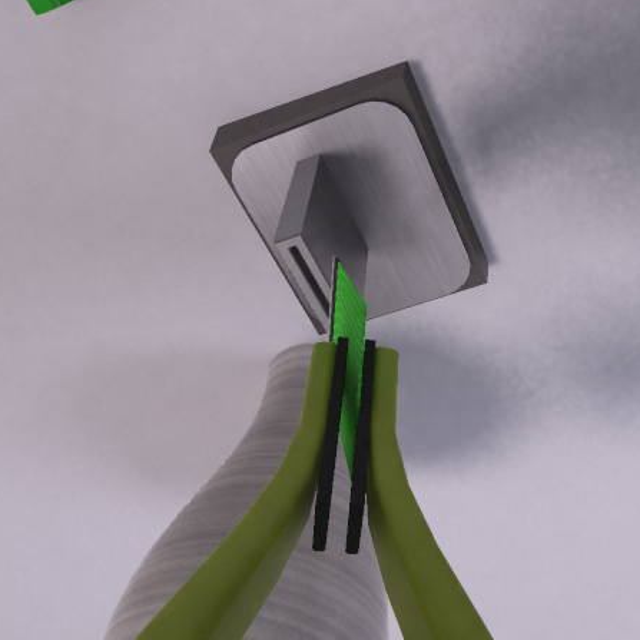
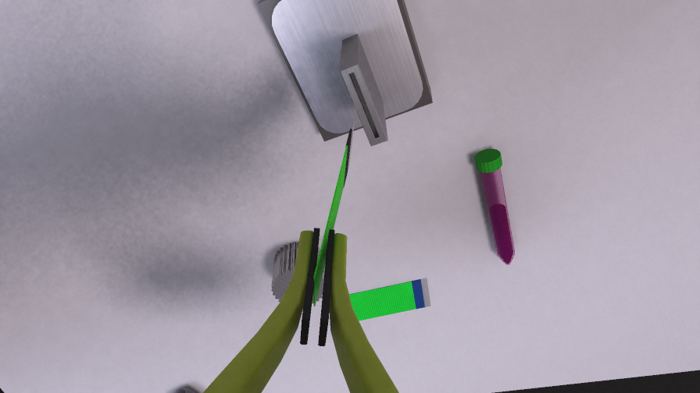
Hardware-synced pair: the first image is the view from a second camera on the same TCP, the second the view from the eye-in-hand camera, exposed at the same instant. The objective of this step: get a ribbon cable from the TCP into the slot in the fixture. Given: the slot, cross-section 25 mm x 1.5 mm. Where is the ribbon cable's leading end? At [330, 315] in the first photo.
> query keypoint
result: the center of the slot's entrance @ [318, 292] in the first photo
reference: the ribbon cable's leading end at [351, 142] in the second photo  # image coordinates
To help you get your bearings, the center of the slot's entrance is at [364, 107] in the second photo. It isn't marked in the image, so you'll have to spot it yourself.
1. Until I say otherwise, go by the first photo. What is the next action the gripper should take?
Tilt the ribbon cable's tail end 6° to the left and 27° away from the viewer, pivoting on its tip. Turn it 28° anticlockwise, as seen from its tail end. Move the ribbon cable 3 mm to the left and 6 mm away from the viewer. Then push it straight in.
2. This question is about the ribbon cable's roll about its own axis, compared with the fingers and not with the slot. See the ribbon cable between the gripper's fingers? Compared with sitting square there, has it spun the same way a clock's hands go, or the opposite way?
It has spun the opposite way to a clock's hands, by 2°.
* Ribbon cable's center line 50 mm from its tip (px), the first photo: [358, 394]
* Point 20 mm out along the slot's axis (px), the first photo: [307, 352]
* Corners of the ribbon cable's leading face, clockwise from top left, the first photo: [332, 256], [336, 257], [328, 373], [325, 373]
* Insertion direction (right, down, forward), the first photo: [0.01, -0.57, 0.82]
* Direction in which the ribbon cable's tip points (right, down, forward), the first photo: [-0.17, -0.16, 0.97]
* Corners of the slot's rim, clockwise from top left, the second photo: [349, 74], [353, 73], [379, 137], [375, 138]
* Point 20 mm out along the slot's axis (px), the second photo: [365, 133]
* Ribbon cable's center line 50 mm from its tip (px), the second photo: [314, 294]
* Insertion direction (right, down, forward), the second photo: [0.01, -0.57, 0.82]
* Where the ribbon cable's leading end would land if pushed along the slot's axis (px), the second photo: [351, 122]
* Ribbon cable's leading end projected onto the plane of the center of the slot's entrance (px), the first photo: [337, 272]
